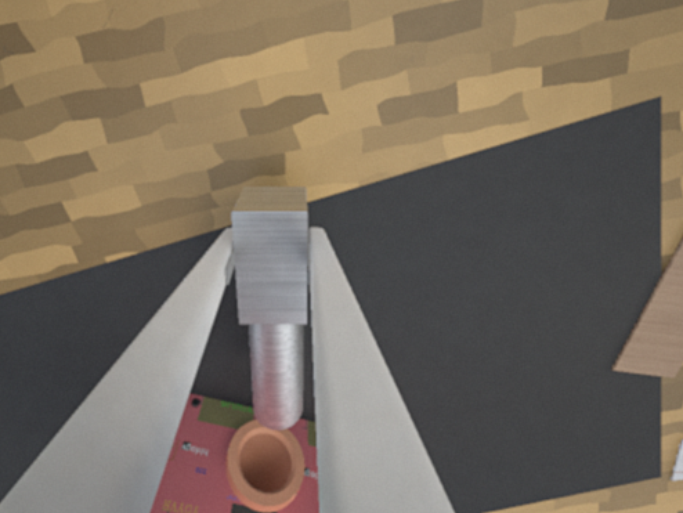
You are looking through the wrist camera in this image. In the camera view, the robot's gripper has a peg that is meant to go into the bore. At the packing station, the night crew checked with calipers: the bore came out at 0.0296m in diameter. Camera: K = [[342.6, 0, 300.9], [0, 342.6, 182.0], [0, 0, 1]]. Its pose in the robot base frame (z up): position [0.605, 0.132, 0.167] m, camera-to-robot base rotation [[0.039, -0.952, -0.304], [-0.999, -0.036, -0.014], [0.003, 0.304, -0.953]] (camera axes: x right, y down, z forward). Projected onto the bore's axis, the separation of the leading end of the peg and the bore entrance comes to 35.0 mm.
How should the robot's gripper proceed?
Swing the peg's rear end 16.3° to the right and 6.2° away from the viewer, pivoting on its tip. Shift the peg 4.5 mm to the right and 1.9 mm toward the viewer. Then push it straight in.

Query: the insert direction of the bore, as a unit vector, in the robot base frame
[-0.97, 0.26, 0.00]

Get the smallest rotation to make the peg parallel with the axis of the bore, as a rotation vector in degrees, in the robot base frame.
[0, 1, -17]

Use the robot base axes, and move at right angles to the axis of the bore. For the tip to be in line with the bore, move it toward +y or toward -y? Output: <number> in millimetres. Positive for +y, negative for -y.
-3.7

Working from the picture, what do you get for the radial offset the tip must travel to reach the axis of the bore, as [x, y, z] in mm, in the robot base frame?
[-1.0, -3.7, 3.1]

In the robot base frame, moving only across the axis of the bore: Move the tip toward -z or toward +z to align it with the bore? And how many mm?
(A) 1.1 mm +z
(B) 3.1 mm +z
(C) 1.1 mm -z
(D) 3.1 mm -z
B

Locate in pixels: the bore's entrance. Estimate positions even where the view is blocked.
[267, 458]

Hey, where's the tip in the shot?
[278, 405]

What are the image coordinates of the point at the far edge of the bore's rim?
[276, 434]

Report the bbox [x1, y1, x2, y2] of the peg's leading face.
[253, 384, 302, 429]

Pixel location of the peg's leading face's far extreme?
[286, 384]

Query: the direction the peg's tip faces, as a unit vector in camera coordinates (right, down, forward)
[0.00, 0.95, 0.32]

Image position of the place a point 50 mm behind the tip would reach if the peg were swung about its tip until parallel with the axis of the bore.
[307, 331]

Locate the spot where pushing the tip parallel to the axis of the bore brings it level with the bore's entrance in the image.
[260, 450]
